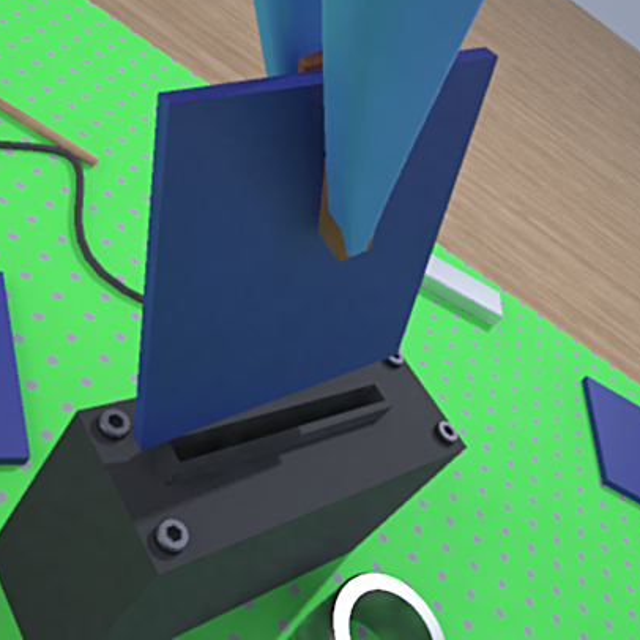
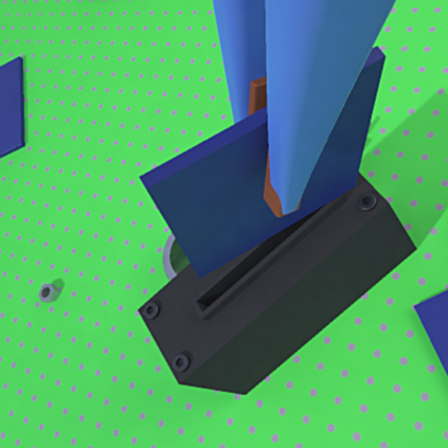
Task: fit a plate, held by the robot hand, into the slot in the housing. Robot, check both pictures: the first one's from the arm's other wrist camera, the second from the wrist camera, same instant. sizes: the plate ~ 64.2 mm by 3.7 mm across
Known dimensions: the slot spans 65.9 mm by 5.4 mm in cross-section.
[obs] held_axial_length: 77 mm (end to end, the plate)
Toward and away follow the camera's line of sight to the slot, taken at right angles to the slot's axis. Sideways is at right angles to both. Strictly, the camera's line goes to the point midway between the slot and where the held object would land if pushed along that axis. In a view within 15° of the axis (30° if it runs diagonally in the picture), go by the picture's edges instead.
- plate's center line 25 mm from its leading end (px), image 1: [295, 307]
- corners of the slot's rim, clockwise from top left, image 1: [167, 440], [374, 383], [386, 400], [179, 462]
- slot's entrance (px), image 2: [264, 249]
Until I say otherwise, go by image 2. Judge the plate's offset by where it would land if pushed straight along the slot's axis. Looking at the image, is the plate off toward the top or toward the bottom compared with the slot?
It's off toward the top of the image.
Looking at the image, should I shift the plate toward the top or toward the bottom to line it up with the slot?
Shift it toward the bottom of the image.
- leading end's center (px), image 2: [276, 227]
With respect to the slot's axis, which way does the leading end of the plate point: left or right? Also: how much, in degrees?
21 degrees left
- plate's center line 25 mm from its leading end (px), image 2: [274, 200]
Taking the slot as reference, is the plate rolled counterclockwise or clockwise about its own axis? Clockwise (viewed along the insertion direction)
clockwise
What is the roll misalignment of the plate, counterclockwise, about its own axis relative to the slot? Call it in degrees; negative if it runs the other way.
-4
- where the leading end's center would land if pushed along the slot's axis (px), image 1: [254, 419]
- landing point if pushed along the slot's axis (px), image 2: [287, 236]
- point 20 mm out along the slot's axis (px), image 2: [241, 232]
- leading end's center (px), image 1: [276, 392]
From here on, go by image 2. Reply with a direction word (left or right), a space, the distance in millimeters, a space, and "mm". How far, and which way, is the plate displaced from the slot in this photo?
right 9 mm
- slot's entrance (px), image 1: [289, 417]
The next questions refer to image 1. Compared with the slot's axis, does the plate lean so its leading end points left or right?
right
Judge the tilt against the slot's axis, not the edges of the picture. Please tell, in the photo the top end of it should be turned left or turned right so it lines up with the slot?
right
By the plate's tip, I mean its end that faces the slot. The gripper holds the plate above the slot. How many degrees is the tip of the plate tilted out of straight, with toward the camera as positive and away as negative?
-10°
